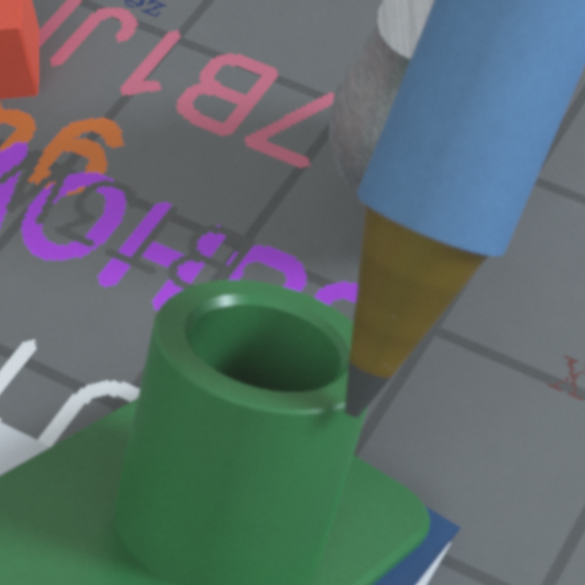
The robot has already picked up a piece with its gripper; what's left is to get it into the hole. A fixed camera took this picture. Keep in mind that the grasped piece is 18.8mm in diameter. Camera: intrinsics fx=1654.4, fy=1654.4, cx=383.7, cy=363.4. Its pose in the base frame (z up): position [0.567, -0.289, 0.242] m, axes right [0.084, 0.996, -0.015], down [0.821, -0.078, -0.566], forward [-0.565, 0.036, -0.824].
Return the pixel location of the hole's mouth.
[268, 341]
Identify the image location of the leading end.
[351, 414]
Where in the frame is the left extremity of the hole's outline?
[193, 320]
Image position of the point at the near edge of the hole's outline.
[254, 382]
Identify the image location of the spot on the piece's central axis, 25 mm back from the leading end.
[429, 226]
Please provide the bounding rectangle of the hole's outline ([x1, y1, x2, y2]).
[192, 298, 342, 387]
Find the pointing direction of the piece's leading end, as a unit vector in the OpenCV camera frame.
[-0.37, 0.89, 0.25]
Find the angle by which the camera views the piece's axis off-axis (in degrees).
74
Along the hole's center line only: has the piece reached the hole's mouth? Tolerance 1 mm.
yes
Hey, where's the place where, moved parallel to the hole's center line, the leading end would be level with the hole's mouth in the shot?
[350, 417]
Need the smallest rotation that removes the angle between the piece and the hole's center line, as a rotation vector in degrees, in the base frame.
[10, 15, -1]
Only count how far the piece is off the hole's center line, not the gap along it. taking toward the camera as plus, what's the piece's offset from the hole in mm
+11.4 mm
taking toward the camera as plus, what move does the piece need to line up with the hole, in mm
-11.4 mm
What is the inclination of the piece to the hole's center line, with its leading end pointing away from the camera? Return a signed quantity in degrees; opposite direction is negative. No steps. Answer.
-18
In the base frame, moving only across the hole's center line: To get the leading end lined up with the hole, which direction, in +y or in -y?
-y
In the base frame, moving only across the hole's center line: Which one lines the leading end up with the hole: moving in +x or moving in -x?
-x
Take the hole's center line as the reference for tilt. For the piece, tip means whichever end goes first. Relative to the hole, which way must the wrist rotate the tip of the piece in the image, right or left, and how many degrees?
Right, 6 degrees
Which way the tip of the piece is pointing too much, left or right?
It points too much to the left.
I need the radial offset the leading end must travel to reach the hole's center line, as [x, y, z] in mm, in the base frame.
[-13.7, -9.6, -2.1]
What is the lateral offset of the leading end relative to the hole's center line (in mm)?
16.8
